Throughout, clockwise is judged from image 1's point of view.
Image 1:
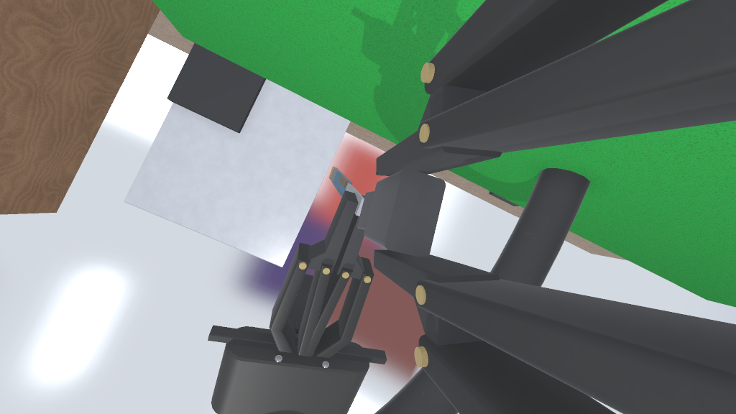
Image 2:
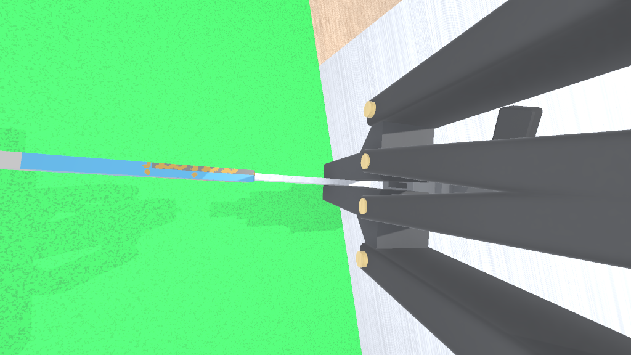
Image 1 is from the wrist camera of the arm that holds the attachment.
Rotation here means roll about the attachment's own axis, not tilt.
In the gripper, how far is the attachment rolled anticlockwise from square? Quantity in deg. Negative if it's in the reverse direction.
-13.4
